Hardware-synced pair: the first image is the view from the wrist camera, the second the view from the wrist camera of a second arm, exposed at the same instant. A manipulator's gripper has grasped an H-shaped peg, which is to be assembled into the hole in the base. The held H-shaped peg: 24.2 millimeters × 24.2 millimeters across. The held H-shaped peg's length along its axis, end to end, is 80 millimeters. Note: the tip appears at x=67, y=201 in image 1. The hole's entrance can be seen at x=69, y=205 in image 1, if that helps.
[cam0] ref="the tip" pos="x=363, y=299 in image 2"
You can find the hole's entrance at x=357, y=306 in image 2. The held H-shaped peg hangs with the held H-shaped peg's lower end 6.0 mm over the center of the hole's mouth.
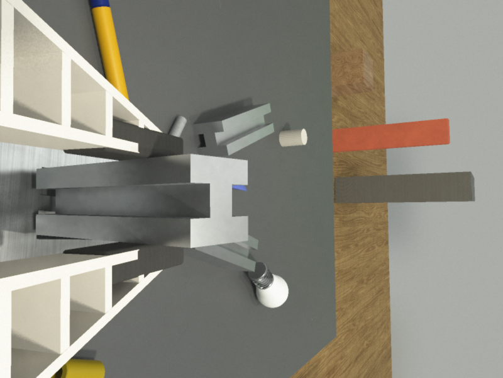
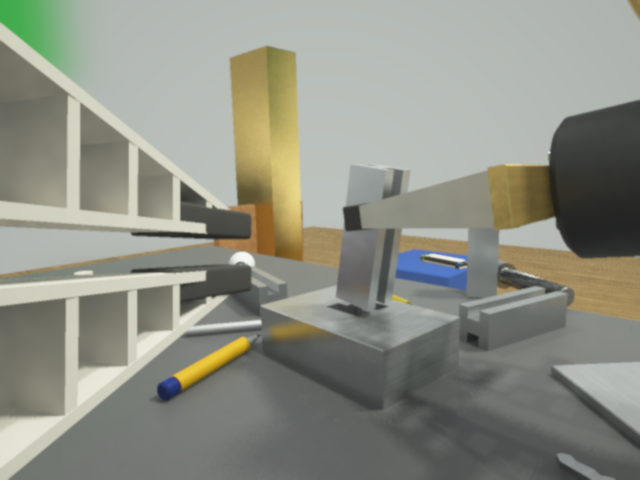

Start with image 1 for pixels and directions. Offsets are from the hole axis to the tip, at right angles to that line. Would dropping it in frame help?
Yes

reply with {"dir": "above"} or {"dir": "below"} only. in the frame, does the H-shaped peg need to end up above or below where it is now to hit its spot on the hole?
{"dir": "below"}

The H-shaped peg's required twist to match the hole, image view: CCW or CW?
CW

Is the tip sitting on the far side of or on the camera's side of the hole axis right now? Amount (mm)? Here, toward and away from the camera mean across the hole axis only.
camera's side, 6 mm

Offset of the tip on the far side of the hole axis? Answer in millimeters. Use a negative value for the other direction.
-6

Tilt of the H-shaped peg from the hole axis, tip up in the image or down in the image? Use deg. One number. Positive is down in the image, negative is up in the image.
-1

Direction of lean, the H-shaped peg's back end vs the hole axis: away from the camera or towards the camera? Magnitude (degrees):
towards, 9°

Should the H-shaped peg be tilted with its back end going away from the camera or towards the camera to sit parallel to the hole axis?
away
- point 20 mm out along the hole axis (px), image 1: x=104, y=204
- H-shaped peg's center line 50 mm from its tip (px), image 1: x=151, y=201
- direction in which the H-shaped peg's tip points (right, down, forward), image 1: [-0.80, 0.02, 0.60]
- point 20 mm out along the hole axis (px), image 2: x=357, y=274
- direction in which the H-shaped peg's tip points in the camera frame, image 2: [-0.09, 0.96, 0.25]
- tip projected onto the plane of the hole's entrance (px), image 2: x=363, y=308
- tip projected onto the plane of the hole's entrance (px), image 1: x=56, y=201

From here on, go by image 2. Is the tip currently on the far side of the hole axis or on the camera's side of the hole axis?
camera's side
